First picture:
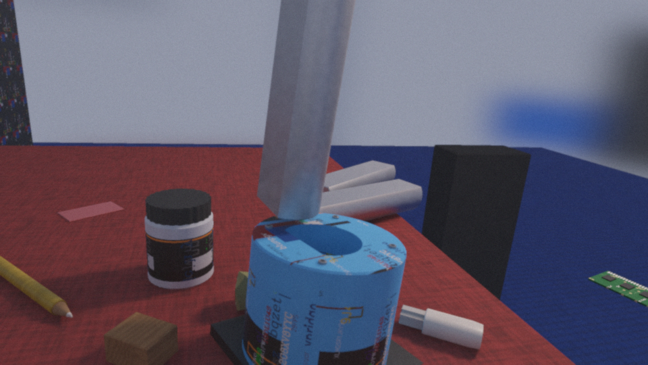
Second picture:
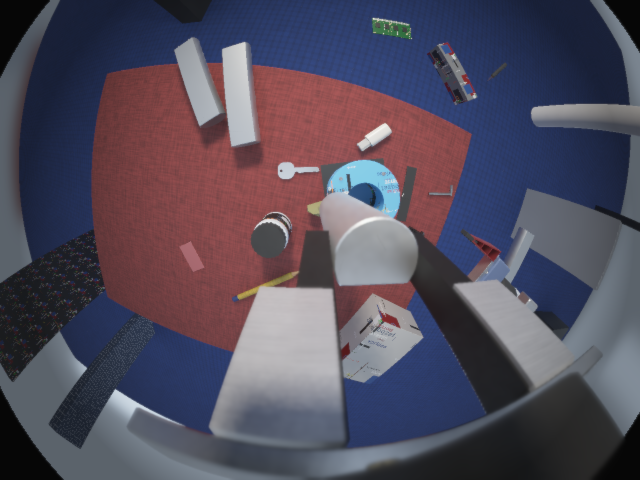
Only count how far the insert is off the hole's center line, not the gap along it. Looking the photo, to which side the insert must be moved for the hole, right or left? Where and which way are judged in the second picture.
Right
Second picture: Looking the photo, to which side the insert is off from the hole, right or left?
Left
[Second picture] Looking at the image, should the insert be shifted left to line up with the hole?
No
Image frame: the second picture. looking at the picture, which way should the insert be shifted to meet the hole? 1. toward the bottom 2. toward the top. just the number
2
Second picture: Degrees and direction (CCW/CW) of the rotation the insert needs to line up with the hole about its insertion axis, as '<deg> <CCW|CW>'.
10 CCW
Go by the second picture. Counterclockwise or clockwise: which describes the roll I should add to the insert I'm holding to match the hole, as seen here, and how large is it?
Counterclockwise, 10°.
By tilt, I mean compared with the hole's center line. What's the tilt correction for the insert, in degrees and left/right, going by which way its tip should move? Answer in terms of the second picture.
3° right
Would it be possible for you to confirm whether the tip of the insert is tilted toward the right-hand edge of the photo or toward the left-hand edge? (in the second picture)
It is tilted toward the left-hand edge.
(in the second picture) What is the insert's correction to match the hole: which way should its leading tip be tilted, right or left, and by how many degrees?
Right, 3 degrees
